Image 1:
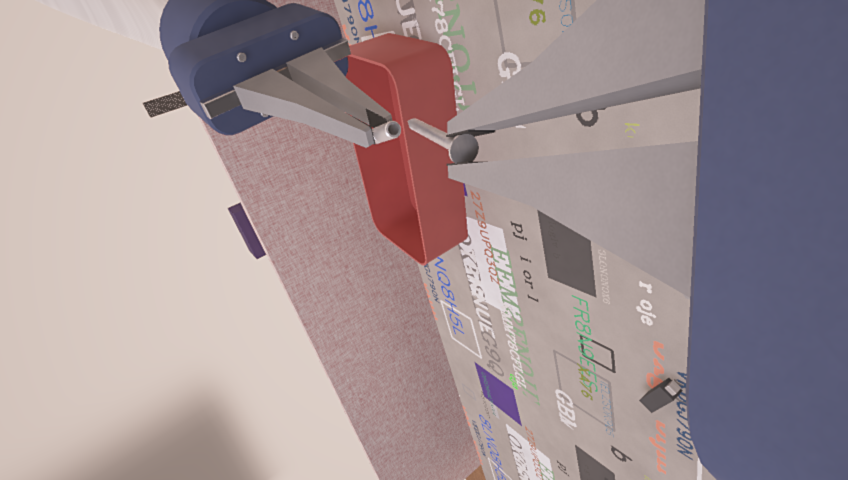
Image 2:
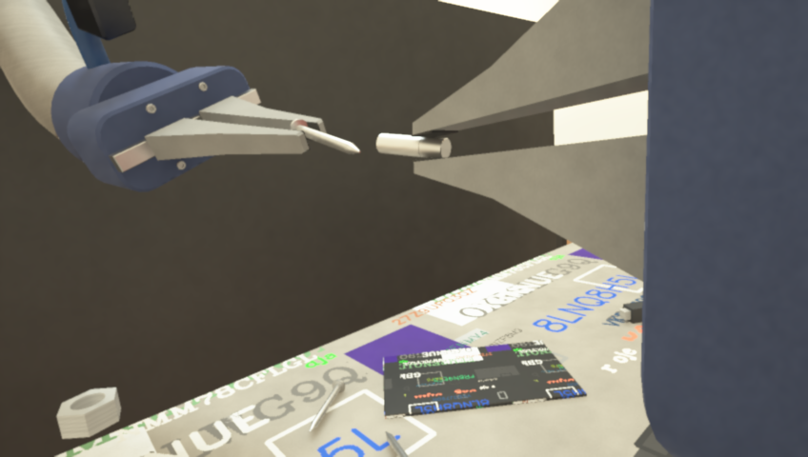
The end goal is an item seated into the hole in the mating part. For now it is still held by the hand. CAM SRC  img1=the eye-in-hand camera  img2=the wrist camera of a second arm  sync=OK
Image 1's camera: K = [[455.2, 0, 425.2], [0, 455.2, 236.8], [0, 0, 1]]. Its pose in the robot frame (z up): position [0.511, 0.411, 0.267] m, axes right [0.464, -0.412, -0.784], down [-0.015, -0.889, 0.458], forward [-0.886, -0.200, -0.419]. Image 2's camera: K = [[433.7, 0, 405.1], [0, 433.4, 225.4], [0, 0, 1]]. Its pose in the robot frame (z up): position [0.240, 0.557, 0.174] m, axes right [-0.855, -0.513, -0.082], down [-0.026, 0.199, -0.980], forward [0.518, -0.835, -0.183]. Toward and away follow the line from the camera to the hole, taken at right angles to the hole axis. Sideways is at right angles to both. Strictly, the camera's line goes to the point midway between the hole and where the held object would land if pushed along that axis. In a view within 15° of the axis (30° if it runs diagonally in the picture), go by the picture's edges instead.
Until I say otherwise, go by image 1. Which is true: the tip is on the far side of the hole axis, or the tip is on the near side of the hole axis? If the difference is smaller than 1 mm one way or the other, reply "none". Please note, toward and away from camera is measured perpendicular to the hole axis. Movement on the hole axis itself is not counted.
Far side
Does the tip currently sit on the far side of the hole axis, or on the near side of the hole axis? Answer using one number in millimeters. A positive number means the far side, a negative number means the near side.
3.9
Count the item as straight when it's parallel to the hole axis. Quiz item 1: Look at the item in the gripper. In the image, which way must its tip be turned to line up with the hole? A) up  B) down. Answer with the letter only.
B
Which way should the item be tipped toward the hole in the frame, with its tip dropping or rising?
dropping
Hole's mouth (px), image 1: (393, 129)
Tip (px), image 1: (408, 121)
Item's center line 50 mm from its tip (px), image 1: (462, 148)
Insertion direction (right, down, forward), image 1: [-0.38, -0.11, 0.92]
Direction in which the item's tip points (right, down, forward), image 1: [-0.37, -0.39, 0.84]
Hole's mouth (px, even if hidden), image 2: (381, 143)
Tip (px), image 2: (359, 151)
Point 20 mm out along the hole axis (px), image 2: (342, 139)
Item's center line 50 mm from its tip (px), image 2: (300, 130)
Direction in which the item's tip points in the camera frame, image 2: [0.63, 0.32, -0.71]
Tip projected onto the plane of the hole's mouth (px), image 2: (380, 154)
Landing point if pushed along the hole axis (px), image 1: (400, 124)
